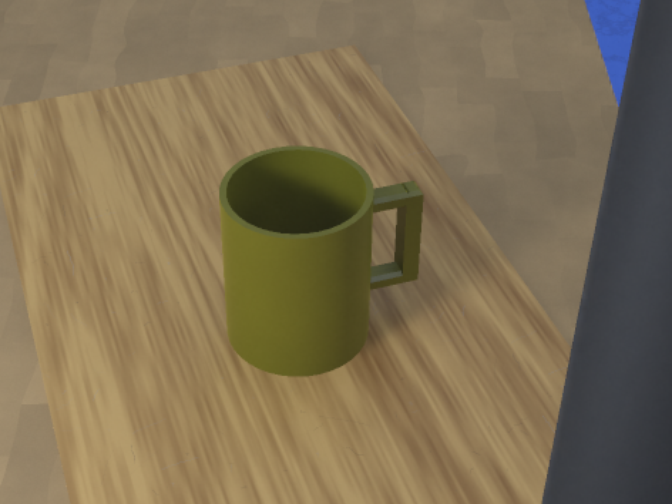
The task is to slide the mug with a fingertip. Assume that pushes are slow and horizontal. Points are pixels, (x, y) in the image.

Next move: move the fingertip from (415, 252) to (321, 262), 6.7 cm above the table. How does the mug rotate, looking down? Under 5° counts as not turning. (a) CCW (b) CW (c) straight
b
